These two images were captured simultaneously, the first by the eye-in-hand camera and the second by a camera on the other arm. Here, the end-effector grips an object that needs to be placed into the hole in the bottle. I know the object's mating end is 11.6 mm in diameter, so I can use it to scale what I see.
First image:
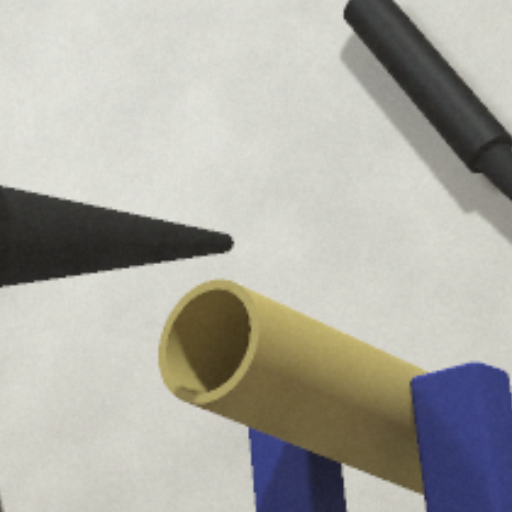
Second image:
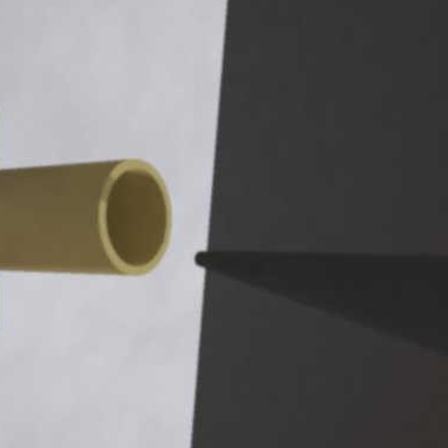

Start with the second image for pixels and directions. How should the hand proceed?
Swing the object's back end 5° up in the image and 20° away from the camera, pivoting on its leading end. Move the object 5.6 mm up in the image and 10.2 mm toward the camera. Then guide it straight in.

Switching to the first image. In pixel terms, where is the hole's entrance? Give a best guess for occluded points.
(207, 341)

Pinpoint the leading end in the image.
(225, 243)

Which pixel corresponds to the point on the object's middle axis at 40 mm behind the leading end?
(15, 237)

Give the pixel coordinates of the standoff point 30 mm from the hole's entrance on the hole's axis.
(28, 265)

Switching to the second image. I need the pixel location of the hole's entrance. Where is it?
(137, 217)

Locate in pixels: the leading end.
(200, 258)

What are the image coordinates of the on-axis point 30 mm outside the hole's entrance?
(351, 213)

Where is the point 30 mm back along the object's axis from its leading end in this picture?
(363, 288)

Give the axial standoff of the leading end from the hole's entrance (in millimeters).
3.2 mm

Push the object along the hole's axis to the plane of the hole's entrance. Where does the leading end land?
(182, 258)

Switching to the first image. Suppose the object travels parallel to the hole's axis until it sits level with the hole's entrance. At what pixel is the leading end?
(242, 251)

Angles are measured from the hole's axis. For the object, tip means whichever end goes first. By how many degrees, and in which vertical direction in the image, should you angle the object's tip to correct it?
13° down

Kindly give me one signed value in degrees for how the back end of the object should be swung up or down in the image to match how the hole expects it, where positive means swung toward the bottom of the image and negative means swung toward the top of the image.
-13°
